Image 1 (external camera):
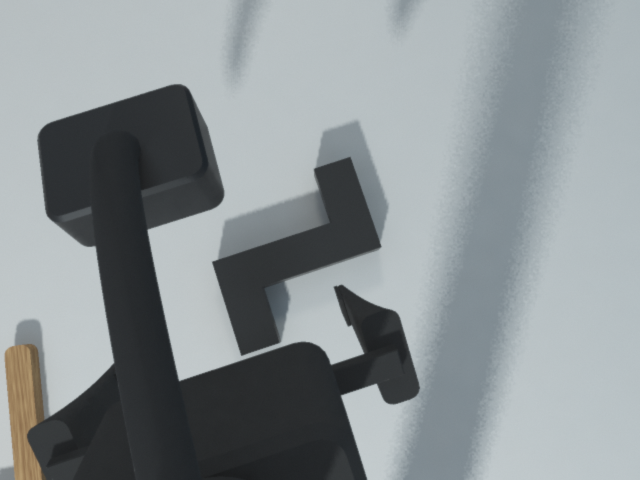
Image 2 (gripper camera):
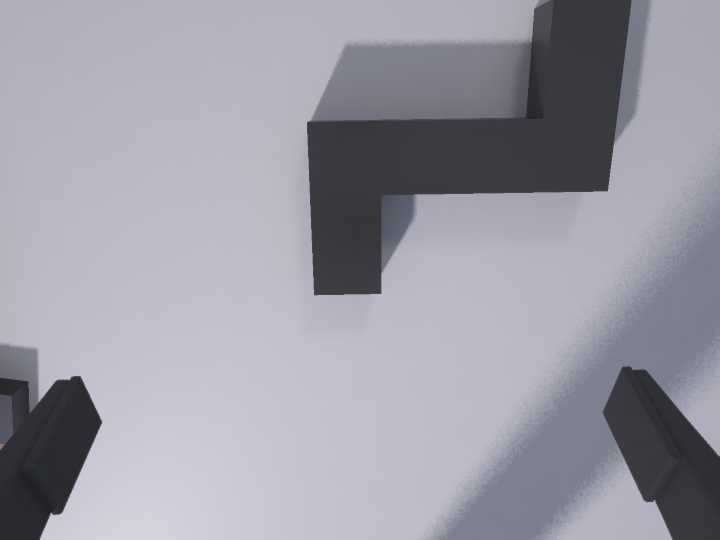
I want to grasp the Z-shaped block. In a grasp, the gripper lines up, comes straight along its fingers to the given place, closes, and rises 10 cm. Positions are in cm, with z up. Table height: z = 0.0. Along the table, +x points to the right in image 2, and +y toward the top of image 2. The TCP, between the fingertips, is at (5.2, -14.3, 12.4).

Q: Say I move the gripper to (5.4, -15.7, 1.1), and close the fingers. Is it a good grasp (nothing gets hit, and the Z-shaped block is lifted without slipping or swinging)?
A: Yes.

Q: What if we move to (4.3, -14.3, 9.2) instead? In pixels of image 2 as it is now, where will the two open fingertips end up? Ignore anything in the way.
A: (113, 335) and (520, 328)

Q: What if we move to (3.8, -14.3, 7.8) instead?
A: (118, 316) and (491, 310)

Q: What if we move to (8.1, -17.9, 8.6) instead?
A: (266, 436) and (628, 429)

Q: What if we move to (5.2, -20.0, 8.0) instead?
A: (182, 484) and (522, 477)

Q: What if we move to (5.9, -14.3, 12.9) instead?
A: (116, 410) and (655, 400)

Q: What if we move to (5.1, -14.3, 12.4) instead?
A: (89, 398) and (607, 389)
